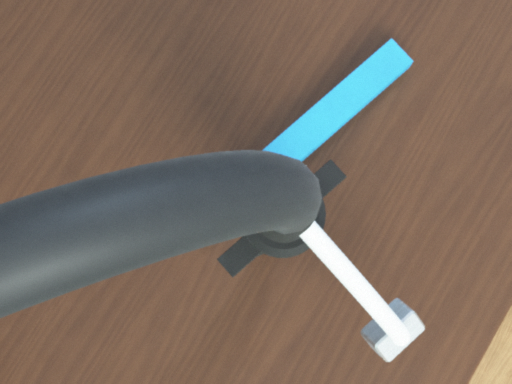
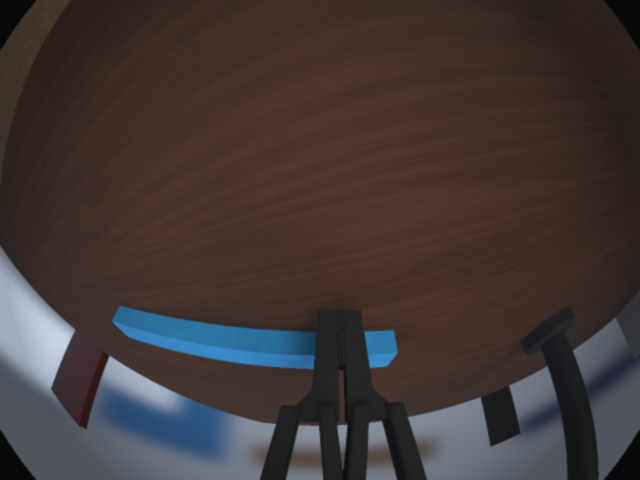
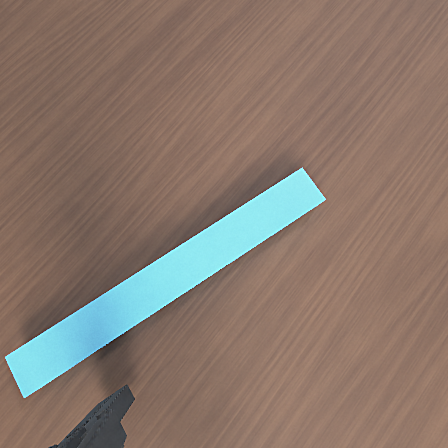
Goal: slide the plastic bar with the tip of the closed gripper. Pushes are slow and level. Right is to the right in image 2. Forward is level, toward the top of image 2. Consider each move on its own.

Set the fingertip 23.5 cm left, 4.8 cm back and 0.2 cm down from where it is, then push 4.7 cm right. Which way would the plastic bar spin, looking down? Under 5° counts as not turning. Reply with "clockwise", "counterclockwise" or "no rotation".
no rotation

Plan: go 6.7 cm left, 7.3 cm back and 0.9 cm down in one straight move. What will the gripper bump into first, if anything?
The plastic bar

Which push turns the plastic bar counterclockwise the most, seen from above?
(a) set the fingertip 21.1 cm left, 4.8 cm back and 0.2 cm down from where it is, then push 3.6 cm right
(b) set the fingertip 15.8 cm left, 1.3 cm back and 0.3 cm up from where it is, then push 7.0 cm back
(b)
